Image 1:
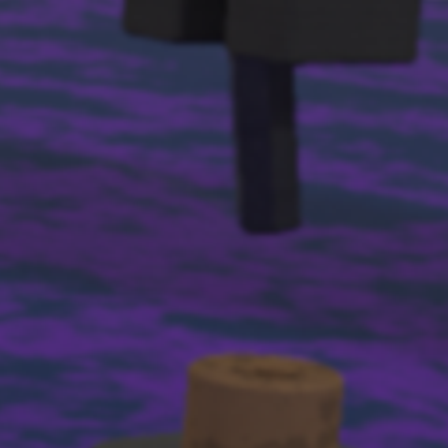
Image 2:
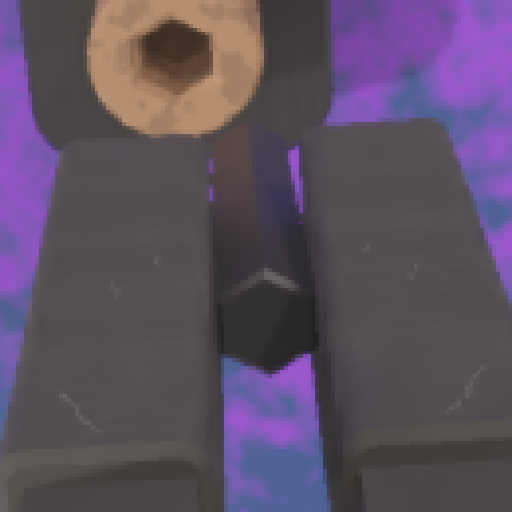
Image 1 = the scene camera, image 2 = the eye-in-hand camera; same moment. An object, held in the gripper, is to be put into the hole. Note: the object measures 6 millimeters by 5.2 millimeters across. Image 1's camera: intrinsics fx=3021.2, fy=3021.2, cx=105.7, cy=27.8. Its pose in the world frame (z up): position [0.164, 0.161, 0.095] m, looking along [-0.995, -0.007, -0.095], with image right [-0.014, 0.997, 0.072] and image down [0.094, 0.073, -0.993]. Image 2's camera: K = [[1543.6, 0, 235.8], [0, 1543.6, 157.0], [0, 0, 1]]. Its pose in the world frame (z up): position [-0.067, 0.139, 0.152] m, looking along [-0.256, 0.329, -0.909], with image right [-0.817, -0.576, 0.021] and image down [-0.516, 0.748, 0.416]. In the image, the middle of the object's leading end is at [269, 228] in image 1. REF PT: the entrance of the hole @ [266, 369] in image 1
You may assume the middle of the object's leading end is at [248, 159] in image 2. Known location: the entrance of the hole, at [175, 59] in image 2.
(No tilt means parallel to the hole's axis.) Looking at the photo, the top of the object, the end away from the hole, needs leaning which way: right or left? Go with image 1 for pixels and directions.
right
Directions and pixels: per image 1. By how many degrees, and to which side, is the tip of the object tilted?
7° to the right
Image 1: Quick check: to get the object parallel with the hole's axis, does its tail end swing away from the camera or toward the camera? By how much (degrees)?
away, 5 degrees
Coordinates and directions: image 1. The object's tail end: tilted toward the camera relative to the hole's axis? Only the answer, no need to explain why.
yes
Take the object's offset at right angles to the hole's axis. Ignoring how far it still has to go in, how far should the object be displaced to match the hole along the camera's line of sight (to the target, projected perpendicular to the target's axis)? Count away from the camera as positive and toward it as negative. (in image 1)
-6 mm
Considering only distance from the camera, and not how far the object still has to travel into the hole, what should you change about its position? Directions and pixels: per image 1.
Move it closer to the camera
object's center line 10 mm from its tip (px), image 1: [263, 115]
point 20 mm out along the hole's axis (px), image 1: [284, 136]
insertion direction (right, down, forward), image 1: [-0.07, 0.99, 0.10]
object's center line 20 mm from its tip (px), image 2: [259, 255]
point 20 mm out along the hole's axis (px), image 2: [170, 172]
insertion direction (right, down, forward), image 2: [-0.02, -0.42, 0.91]
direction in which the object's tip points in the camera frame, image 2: [-0.02, -0.27, 0.96]
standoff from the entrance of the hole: 11 mm
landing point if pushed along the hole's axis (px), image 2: [244, 99]
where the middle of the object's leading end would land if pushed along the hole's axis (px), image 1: [259, 354]
